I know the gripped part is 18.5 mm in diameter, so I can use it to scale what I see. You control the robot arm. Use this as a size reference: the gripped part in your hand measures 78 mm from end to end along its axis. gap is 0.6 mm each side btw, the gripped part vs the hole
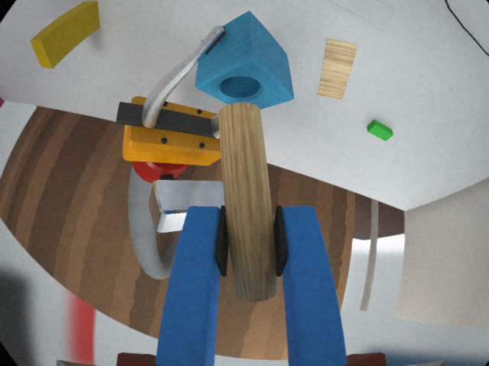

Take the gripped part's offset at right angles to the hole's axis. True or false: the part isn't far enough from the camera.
True
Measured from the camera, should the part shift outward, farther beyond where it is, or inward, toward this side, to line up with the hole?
Outward
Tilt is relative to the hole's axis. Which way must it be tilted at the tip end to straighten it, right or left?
right
